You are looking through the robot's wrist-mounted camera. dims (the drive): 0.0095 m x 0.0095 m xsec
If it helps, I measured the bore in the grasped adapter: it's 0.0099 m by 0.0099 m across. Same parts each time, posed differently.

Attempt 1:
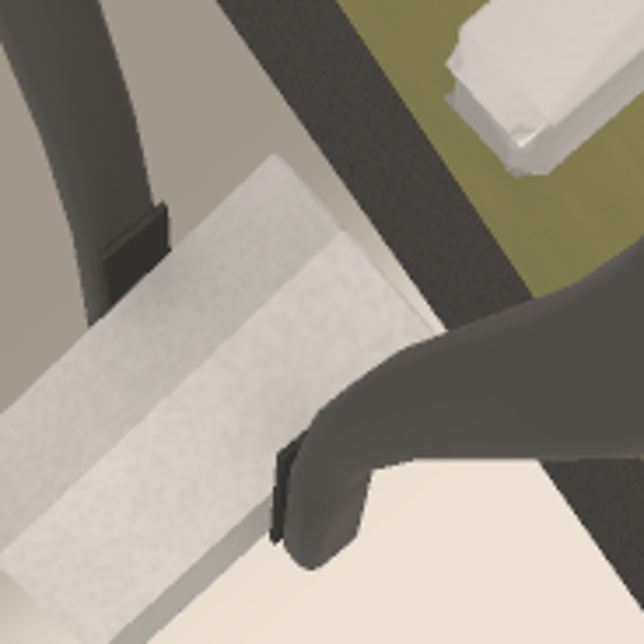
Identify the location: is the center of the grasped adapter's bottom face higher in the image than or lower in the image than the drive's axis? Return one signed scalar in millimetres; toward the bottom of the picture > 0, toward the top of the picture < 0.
+1.9
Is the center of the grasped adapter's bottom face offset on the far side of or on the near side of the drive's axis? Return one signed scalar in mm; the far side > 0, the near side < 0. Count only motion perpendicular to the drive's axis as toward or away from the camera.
-2.8
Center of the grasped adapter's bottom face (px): [368, 258]
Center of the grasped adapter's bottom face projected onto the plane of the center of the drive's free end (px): [508, 136]
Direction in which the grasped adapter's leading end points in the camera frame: [0.73, -0.65, -0.20]

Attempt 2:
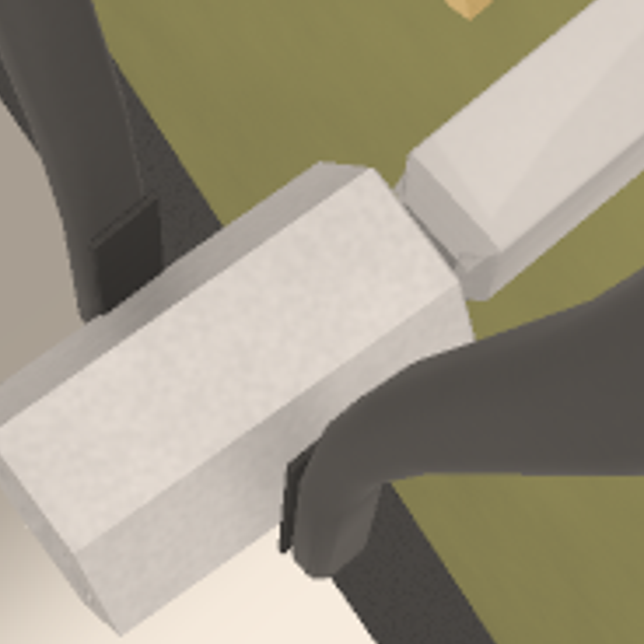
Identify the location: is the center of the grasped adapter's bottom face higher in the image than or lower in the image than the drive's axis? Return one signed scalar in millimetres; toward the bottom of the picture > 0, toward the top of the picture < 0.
+0.1
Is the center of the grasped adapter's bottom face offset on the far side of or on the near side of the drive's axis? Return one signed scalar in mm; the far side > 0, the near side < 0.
-0.1
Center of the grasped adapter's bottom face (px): [404, 267]
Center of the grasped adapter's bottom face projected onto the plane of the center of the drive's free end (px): [427, 248]
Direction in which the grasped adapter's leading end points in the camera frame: [0.81, -0.58, 0.08]

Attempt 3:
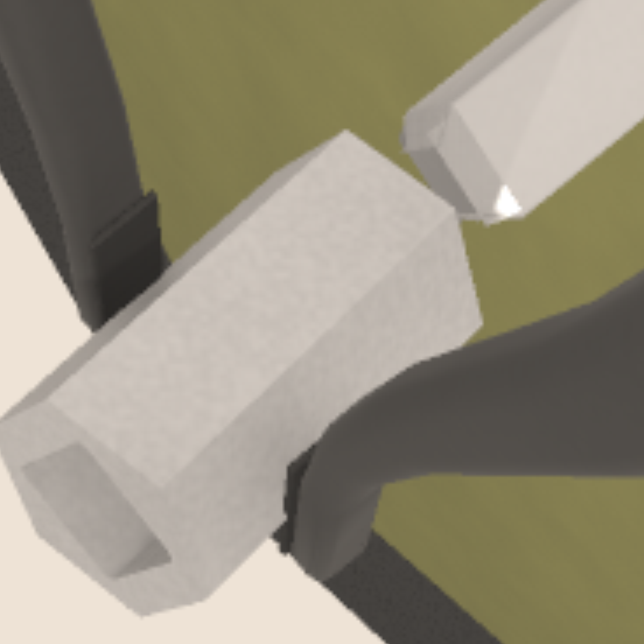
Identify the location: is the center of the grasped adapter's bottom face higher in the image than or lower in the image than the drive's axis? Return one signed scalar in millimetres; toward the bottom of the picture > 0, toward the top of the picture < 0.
+0.7
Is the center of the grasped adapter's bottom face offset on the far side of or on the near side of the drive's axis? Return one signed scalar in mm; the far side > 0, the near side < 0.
+1.2
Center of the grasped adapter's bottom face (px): [380, 244]
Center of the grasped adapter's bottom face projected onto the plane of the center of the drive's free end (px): [443, 193]
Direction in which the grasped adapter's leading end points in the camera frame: [0.64, -0.67, 0.38]

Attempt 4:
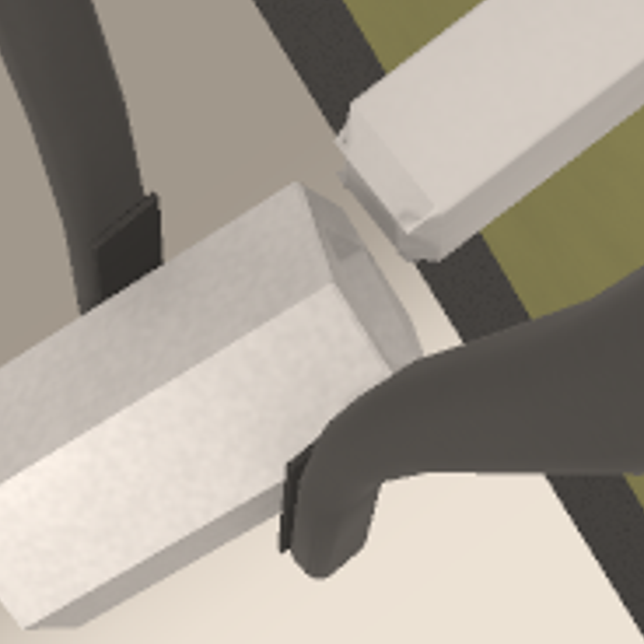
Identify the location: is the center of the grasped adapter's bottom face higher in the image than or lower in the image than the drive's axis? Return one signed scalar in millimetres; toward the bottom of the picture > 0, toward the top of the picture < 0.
+5.2
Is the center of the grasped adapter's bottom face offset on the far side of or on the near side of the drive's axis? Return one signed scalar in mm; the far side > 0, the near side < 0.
+2.0
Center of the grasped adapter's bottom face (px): [375, 301]
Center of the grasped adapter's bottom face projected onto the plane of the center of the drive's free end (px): [412, 272]
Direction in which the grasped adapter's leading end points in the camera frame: [0.83, -0.43, -0.35]

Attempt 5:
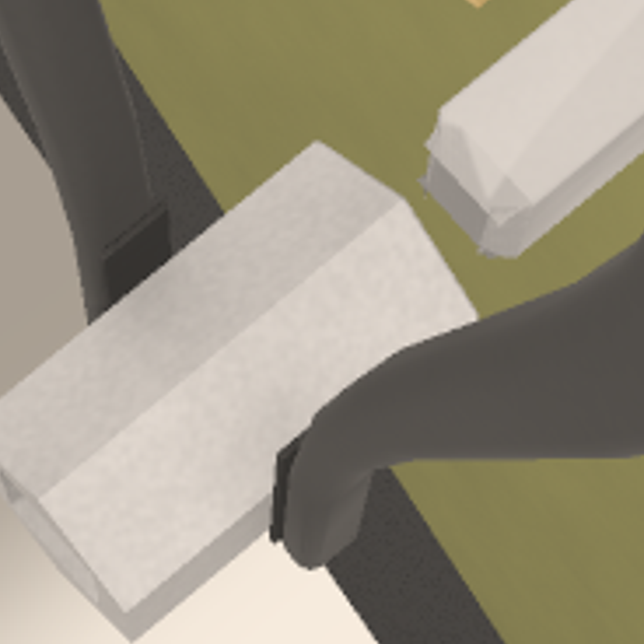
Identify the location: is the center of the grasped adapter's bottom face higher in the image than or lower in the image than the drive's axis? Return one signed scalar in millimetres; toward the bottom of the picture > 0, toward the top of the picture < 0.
0.0
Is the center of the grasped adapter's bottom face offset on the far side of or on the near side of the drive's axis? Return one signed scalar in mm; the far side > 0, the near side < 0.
0.0
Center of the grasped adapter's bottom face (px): [394, 254]
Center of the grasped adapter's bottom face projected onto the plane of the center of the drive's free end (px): [457, 202]
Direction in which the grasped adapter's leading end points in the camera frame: [0.76, -0.64, 0.09]

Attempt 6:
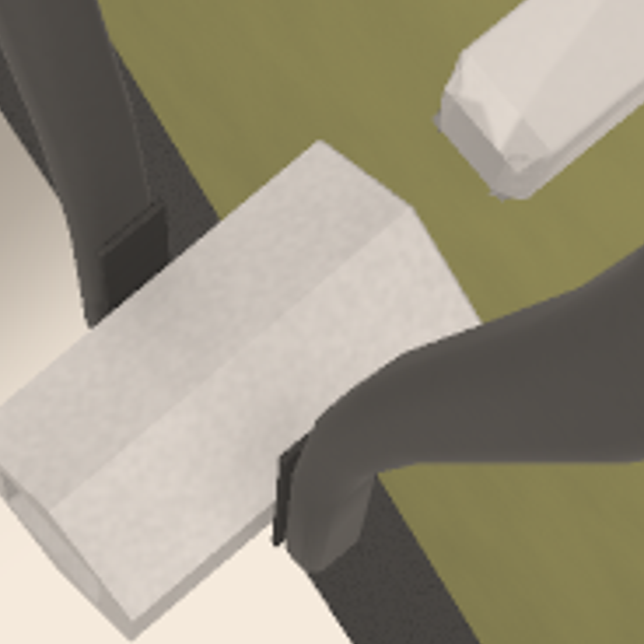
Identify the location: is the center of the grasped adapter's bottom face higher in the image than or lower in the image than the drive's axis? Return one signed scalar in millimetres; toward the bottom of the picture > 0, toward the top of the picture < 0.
+2.2
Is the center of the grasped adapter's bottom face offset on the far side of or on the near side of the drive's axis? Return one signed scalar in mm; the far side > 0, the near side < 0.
-1.0
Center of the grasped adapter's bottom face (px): [392, 253]
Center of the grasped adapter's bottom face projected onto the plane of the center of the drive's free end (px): [497, 167]
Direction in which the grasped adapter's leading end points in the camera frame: [0.75, -0.65, 0.09]

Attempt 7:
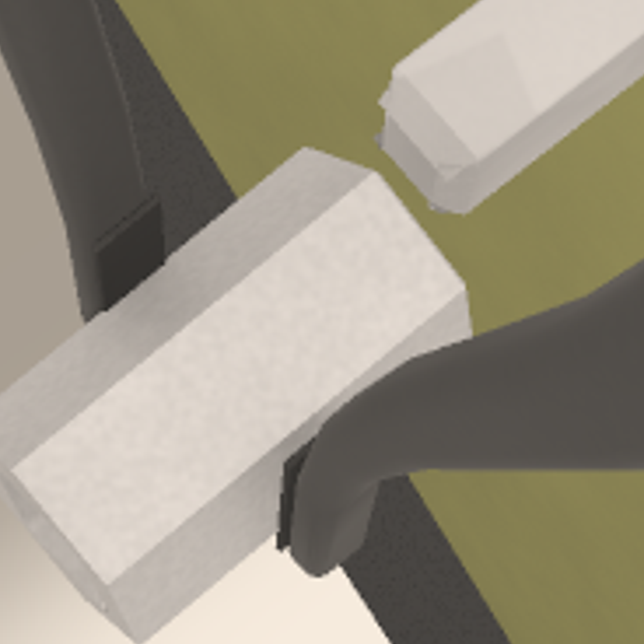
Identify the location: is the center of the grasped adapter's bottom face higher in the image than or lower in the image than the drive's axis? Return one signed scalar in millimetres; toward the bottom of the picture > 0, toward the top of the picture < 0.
+4.6
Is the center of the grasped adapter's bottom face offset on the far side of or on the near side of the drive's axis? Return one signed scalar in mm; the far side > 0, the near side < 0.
-7.4
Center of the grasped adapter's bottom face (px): [393, 254]
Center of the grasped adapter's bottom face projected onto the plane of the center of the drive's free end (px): [476, 190]
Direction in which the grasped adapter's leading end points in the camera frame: [0.76, -0.64, 0.09]

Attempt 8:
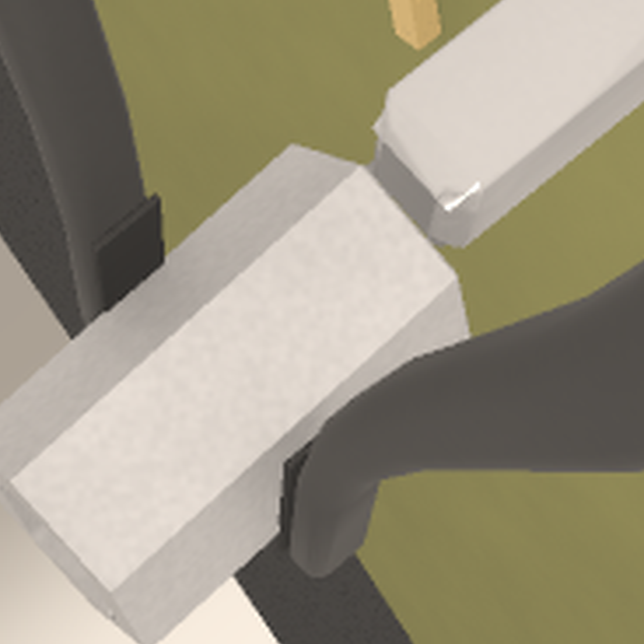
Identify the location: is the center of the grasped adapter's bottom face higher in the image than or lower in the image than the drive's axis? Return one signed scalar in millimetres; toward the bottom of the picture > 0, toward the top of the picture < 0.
+2.3
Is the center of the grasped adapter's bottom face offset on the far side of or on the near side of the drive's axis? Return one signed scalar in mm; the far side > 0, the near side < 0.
+2.5
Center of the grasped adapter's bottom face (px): [386, 247]
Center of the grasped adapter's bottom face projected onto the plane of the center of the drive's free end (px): [415, 224]
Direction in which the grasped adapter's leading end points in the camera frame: [0.73, -0.68, 0.07]
